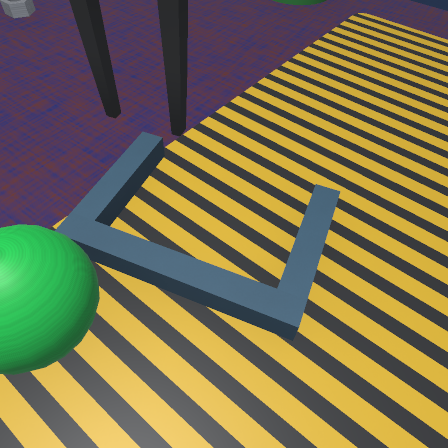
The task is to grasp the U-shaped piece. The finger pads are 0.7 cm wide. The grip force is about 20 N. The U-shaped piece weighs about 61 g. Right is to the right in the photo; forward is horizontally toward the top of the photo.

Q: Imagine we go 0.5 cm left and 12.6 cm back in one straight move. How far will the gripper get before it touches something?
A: About 9.6 cm
